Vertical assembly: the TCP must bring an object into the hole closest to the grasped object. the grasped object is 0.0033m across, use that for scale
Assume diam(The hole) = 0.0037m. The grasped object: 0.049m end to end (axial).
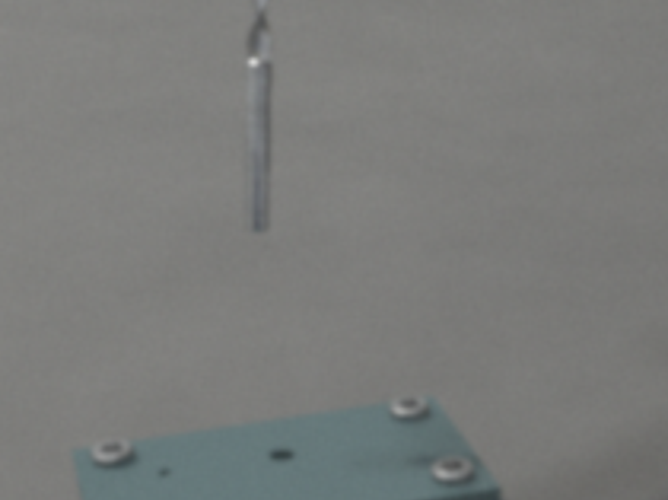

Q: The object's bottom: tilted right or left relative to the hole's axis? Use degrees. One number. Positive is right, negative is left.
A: -7

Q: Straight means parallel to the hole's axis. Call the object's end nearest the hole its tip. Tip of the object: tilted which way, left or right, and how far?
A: 7° to the left

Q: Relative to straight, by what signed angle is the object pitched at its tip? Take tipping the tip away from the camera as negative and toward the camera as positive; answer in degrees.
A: +7°

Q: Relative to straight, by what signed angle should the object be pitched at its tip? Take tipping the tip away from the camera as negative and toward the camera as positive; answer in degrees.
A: -7°

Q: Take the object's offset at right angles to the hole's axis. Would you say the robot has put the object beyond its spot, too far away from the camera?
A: Yes

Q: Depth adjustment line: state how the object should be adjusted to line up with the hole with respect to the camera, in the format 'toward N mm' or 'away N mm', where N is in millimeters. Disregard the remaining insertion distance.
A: toward 2.3 mm
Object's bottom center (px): (256, 229)
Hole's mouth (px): (282, 454)
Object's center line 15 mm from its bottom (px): (258, 117)
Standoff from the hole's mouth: 33.4 mm
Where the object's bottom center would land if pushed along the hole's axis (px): (280, 447)
